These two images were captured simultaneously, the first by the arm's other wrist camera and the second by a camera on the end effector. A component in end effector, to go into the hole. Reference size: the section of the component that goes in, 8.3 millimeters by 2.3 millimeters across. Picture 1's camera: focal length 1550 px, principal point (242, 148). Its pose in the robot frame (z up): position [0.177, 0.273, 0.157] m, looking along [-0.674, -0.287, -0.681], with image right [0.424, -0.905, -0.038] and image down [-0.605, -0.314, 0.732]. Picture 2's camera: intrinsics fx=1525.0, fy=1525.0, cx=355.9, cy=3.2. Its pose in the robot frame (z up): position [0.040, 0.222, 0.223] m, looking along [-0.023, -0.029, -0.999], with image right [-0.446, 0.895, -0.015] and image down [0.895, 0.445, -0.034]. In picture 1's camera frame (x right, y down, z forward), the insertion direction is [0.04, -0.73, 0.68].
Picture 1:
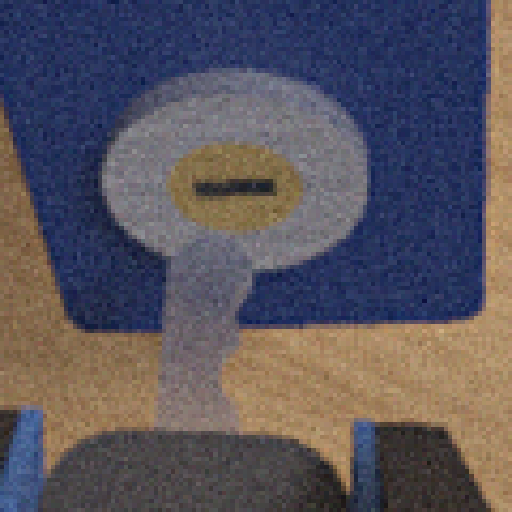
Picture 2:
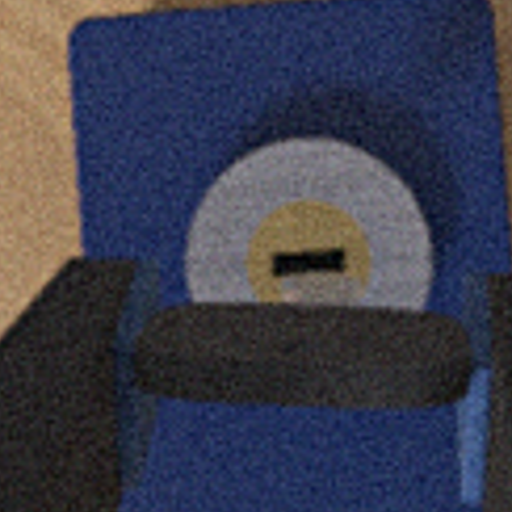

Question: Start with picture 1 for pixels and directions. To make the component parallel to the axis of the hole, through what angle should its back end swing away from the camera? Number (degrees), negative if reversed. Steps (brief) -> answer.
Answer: If it were straight, the component would be seen about 51° from end-on
It's seen about 51° from end-on
Its back end leans 51 - 51 = 0°
Final answer: 0
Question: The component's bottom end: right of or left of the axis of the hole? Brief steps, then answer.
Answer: Leading end at (213, 242), hole at (234, 188)
Gap along the axis ≈ 8.5 mm
Pushed straight in, it lands at (217, 180)
Its miss has a component of 18.3 px left
Scale that way ≈ 9.54 px/mm
Offset = 18.3 / 9.54 = 1.9 mm
Final answer: Left
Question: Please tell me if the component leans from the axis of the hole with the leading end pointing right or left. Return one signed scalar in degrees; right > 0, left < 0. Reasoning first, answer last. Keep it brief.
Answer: Leading end at (213, 242)
20 mm back along its center line: (201, 410)
If it were straight, that would be at (201, 410)
The difference has a component of 0.2 px left
At about 10.87 px/mm, that's 0.2 / 10.87 = 0.0 mm
Its back end leans asin(0.0 / 20) = 0° that way
Final answer: 0
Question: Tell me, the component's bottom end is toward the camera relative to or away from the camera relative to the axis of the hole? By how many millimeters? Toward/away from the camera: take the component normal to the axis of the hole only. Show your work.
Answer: Leading end at (213, 242), hole at (234, 188)
Gap along the axis ≈ 8.5 mm
Pushed straight in, it lands at (217, 180)
Its miss has a component of 7.0 px toward the camera
Scale that way ≈ 6.33 px/mm
Offset = 7.0 / 6.33 = 1.1 mm
Final answer: Toward, 1.1 mm
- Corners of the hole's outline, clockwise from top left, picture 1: (192, 181), (274, 178), (277, 195), (195, 198)
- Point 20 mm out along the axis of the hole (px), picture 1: (226, 343)
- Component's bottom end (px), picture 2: (321, 284)
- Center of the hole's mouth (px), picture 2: (308, 262)
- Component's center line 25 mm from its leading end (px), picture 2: (311, 325)
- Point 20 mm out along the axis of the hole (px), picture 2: (299, 289)
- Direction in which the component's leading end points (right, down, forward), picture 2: [0.01, 0.03, 1.00]
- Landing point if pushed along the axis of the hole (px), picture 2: (324, 273)
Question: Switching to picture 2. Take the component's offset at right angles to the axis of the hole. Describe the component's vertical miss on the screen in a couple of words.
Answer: Too far down
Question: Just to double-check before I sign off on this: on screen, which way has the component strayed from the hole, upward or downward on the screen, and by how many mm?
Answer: Downward, 1.2 mm
